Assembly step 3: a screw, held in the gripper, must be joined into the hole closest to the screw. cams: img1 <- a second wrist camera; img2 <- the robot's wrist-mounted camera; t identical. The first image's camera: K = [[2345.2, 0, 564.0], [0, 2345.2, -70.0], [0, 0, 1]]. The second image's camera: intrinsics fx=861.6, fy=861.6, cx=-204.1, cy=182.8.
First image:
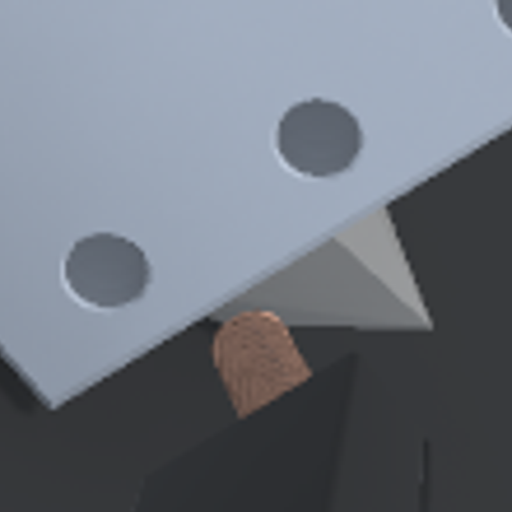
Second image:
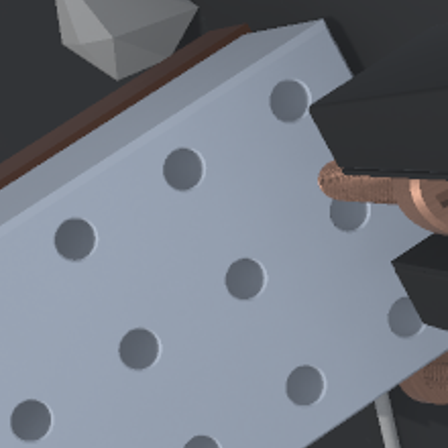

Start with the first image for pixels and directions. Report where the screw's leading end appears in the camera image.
[249, 343]
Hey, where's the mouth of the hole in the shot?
[318, 140]
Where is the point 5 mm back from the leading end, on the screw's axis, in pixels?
[266, 378]
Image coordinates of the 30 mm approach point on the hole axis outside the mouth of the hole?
[291, 314]
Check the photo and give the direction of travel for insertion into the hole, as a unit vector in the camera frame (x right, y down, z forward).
[-0.03, -0.36, 0.93]
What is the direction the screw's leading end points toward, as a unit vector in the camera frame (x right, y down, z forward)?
[-0.36, -0.36, 0.86]
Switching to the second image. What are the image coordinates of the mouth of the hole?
[184, 169]
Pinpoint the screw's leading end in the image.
[340, 179]
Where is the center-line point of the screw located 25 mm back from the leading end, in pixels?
[427, 181]
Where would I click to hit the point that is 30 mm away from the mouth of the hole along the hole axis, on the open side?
[299, 176]
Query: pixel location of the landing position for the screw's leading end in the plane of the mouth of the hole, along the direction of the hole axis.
[199, 171]
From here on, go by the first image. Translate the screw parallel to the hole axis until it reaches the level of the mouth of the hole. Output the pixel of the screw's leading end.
[286, 138]
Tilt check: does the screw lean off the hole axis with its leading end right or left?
left
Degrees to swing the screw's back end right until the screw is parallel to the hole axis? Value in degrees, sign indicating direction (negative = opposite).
-19
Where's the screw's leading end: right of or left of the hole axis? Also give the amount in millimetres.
left, 3 mm
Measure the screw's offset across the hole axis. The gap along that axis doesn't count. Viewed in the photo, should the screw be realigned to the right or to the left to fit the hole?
Right
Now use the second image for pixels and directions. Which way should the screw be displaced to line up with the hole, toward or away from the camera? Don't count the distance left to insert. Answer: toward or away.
toward
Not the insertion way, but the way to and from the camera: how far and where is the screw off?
3 mm too far from the camera
